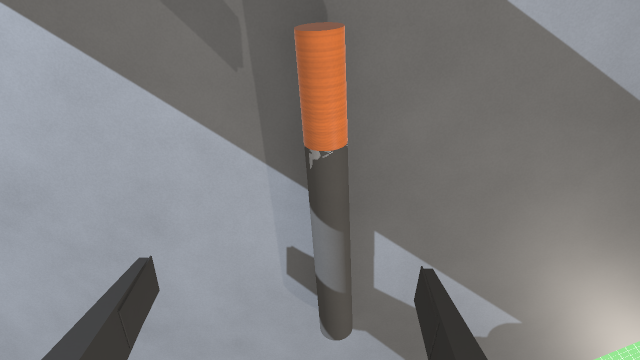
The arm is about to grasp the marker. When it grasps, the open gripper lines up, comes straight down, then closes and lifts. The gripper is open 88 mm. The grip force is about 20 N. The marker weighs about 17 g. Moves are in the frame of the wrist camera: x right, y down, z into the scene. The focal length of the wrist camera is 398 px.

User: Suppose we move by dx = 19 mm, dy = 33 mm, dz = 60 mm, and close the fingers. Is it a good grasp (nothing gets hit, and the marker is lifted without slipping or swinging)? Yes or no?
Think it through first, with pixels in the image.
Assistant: Open fingertips: (245, 313) and (425, 320)
Their height above the table: 7 mm
Way in: clear.
The fingers overlap it by 9 mm from their tips.
Width at the pads: 16 mm
Once gripped, the pads press on it head-on.
Weight: about 17 g
Center of mass: (329, 208), 65 mm horizontally from the middle of where it's gripped
The pads can hold that.
Answer: Yes

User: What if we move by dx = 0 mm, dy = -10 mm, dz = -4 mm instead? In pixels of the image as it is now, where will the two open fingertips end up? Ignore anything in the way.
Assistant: (150, 245) and (420, 255)

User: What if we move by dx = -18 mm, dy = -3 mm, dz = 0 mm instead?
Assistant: (102, 263) and (363, 273)

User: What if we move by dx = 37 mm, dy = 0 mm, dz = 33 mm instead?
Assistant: (275, 255) and (485, 263)

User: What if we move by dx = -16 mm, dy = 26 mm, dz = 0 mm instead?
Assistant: (109, 349) and (370, 359)

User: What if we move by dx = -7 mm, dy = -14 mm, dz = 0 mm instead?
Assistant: (134, 233) and (395, 243)
